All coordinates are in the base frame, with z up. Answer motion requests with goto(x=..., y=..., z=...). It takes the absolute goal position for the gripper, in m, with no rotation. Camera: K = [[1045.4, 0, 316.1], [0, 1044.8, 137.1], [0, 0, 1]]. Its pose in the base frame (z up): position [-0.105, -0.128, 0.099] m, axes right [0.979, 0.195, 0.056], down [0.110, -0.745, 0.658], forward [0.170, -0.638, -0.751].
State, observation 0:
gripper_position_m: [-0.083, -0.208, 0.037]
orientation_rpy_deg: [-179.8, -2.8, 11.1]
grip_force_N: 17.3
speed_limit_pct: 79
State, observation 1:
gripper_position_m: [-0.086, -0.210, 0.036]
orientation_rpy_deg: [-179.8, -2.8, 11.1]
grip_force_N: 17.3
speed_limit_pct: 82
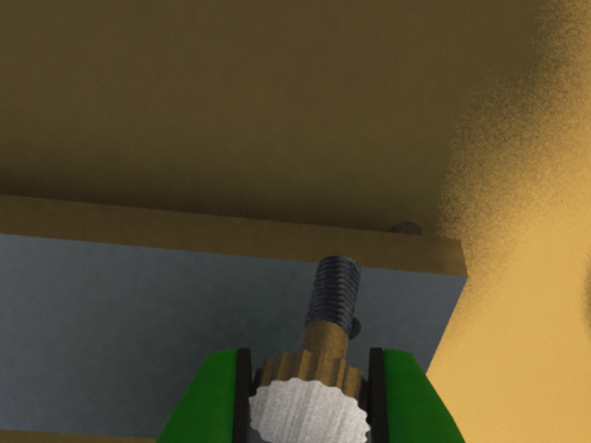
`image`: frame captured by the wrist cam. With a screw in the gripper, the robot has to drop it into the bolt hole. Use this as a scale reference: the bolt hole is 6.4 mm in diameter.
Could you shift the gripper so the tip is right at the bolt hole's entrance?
goto(x=-0.081, y=-0.233, z=0.026)
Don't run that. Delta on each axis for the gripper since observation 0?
[-0.003, -0.002, -0.001]
